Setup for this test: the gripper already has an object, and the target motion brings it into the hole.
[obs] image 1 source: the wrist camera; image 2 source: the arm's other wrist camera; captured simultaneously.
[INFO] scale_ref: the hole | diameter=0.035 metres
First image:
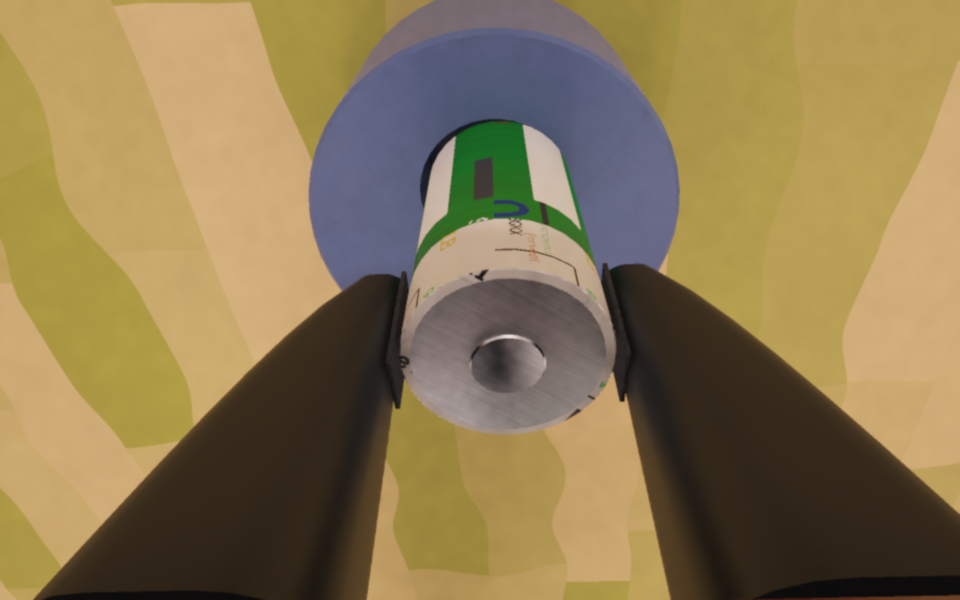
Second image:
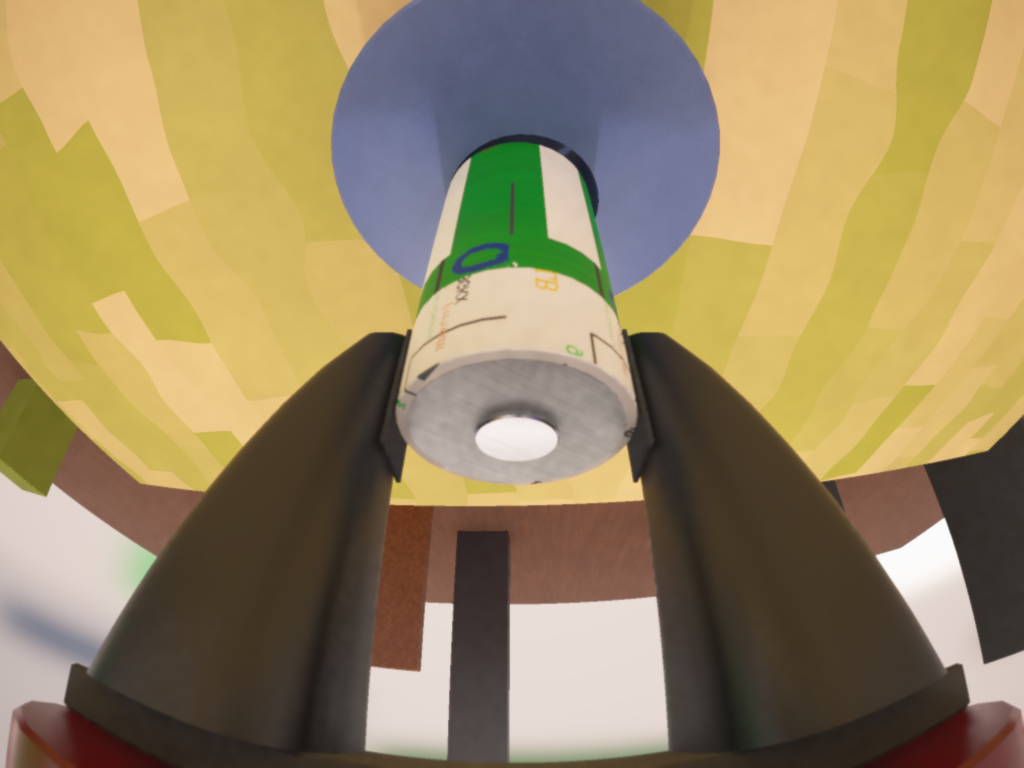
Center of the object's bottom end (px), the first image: [499, 190]
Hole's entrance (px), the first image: [494, 192]
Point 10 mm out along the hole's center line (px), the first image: [494, 212]
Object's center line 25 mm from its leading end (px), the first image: [502, 243]
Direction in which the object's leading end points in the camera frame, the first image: [0.01, -0.57, 0.82]
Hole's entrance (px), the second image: [523, 204]
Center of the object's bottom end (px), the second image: [518, 207]
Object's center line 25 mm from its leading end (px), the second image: [517, 270]
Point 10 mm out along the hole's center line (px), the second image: [523, 225]
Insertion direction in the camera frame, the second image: [0.00, -0.77, 0.64]
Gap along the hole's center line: 0 mm
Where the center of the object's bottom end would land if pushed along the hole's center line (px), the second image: [518, 206]
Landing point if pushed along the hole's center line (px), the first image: [499, 189]
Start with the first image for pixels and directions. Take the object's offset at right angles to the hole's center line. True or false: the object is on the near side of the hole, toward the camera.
True
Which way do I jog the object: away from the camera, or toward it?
away
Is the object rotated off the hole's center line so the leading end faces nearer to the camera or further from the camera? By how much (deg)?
1 deg further
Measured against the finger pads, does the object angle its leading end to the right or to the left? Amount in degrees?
0 deg
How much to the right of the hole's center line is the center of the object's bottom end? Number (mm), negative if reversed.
1
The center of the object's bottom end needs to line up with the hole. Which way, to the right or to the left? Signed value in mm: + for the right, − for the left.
-1
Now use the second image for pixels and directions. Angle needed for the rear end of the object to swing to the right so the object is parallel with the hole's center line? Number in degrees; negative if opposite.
0
